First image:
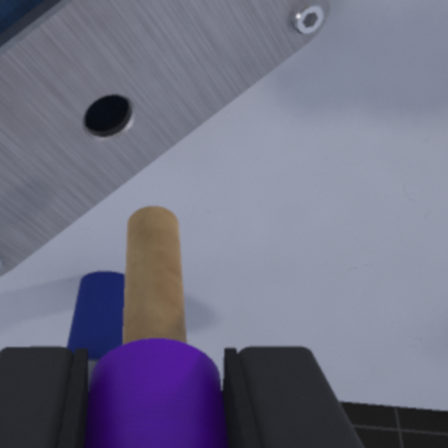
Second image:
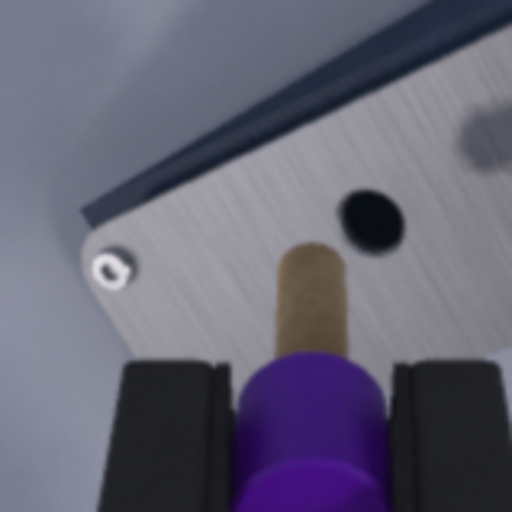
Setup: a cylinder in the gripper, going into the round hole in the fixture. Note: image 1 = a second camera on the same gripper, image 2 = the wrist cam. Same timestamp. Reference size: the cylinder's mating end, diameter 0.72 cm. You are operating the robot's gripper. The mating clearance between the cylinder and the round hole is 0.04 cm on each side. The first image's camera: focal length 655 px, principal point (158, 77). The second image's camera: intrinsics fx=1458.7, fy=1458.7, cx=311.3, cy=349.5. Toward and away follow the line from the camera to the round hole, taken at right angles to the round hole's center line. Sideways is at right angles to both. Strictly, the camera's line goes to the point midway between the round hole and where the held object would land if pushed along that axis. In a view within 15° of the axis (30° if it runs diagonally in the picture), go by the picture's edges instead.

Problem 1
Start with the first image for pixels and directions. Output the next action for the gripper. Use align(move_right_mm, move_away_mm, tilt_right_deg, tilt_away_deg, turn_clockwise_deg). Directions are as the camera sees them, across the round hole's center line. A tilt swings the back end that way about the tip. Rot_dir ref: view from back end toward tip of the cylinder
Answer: align(1.9, -3.7, 18, 12, 0)
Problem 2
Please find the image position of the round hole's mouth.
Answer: (109, 118)
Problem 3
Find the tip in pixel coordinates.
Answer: (153, 221)
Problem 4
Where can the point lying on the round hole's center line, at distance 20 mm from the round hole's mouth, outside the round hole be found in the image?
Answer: (156, 199)
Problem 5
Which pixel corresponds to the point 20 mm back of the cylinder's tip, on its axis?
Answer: (154, 341)
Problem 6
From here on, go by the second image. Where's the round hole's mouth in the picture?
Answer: (370, 223)
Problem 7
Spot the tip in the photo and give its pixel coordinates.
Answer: (311, 267)
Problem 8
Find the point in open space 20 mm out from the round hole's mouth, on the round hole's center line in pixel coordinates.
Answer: (308, 301)
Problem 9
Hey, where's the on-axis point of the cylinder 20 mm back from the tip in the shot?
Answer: (311, 379)
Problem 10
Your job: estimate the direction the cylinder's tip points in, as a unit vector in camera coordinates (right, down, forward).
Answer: [0.00, -0.57, 0.82]
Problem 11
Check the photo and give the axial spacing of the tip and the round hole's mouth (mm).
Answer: 19.9
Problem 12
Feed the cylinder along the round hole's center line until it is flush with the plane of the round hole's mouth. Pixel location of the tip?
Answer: (374, 191)
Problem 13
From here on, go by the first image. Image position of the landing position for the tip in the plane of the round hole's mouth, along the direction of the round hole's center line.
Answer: (107, 139)
